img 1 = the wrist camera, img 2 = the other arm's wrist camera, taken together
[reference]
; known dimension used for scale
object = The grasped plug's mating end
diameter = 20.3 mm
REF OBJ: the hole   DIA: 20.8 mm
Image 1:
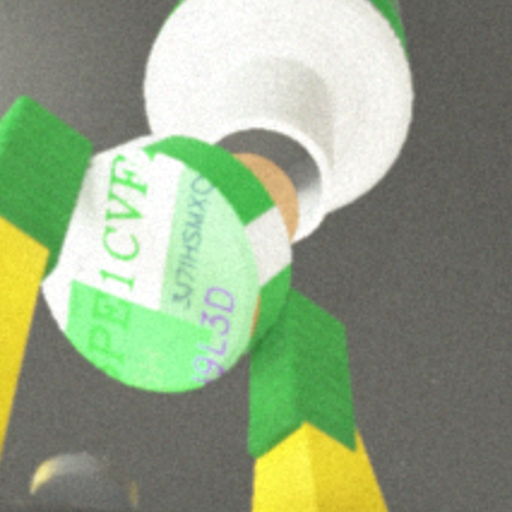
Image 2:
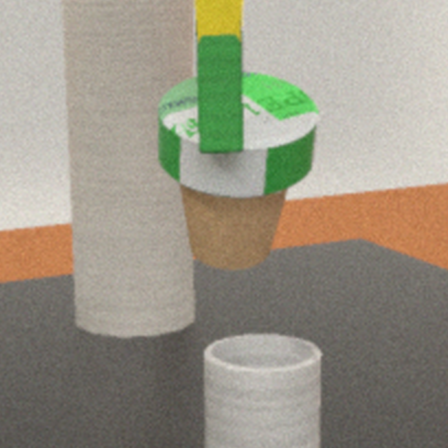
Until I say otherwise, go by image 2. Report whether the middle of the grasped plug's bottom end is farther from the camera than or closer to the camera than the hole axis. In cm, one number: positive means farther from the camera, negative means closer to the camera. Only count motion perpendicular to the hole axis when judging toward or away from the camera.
-0.51

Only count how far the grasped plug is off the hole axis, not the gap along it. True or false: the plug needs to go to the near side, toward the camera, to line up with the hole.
False

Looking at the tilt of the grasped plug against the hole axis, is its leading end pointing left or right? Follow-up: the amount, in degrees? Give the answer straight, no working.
left, 3.1°

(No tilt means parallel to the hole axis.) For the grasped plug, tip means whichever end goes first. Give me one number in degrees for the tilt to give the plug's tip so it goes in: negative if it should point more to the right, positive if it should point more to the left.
-3.1°

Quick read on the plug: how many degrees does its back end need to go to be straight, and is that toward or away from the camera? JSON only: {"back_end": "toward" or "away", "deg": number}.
{"back_end": "away", "deg": 20.6}

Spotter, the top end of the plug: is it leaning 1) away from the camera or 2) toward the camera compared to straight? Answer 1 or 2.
2
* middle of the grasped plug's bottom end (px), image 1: (246, 208)
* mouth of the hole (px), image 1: (259, 186)
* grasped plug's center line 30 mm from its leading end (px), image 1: (137, 277)
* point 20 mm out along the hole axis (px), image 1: (245, 249)
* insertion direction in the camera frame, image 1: [0.19, -0.40, 0.90]
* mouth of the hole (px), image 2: (262, 351)
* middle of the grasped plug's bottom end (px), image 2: (230, 246)
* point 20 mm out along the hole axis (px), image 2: (263, 254)
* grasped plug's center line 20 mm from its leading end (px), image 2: (235, 154)
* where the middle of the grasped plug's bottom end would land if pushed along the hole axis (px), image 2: (230, 359)
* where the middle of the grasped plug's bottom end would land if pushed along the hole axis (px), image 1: (262, 140)
